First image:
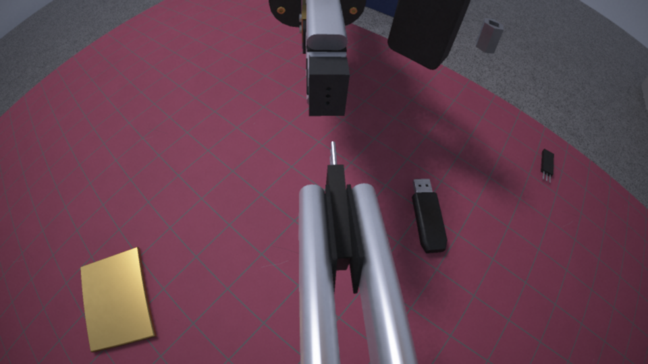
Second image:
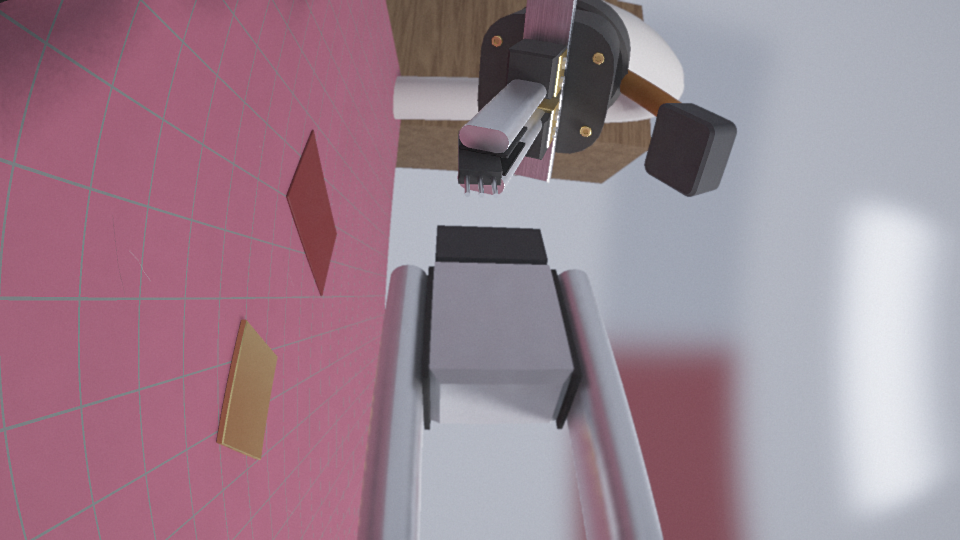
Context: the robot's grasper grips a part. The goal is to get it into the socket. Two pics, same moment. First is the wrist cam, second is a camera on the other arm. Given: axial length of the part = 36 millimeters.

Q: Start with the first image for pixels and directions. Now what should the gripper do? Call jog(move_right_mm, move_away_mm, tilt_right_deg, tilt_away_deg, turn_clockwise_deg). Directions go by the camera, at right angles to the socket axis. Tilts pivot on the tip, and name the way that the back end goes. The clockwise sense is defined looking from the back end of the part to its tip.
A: jog(0.0, 0.0, 0, 0, 0)
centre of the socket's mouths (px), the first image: (328, 96)
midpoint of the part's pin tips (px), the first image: (332, 150)
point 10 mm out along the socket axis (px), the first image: (329, 117)
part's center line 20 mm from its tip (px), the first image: (336, 208)
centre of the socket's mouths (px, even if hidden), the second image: (486, 253)
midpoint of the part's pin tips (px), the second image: (481, 195)
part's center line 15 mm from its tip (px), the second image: (479, 167)
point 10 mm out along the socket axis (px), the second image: (484, 226)
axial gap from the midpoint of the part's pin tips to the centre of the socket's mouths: 23.8 mm
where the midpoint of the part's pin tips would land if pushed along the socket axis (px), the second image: (486, 253)
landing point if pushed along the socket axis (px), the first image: (328, 96)
